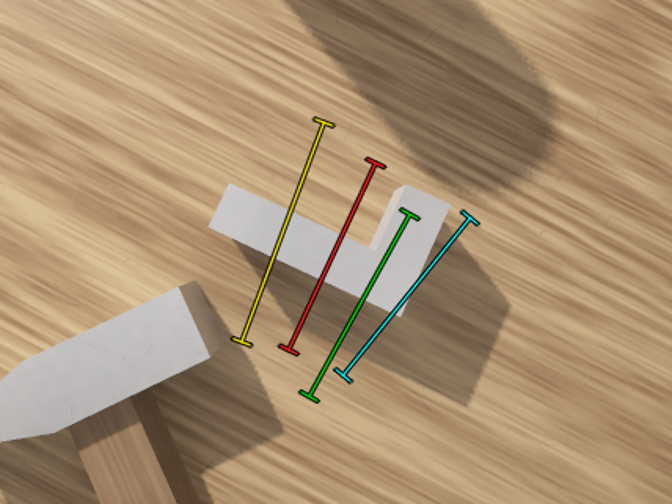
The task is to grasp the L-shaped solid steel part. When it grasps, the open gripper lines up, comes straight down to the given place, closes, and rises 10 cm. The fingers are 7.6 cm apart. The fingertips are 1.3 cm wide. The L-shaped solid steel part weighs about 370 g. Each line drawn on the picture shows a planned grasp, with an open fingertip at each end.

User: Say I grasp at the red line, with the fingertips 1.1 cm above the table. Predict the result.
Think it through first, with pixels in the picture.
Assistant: Open fingertips: (288, 349) and (375, 163)
Way in: clear.
The fingers overlap it by 1.9 cm from their tips.
Width at the pads: 1.6 cm
Once gripped, the pads press on it head-on.
Weight: about 370 g
Center of mass: (338, 242), 0.5 cm horizontally from the middle of where it's gripped
The pads can hold that.
Answer: It's held firmly, and lifts cleanly.
